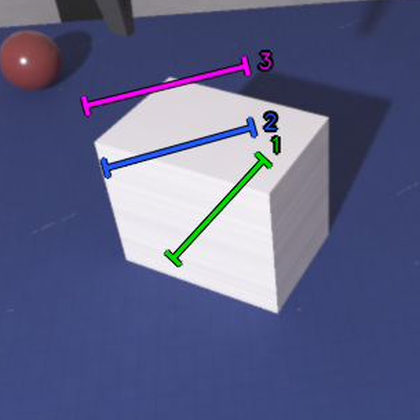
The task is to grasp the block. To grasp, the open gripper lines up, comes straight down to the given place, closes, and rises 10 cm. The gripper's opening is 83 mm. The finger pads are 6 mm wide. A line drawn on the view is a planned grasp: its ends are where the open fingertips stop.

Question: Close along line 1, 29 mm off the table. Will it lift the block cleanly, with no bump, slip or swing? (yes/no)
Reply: yes
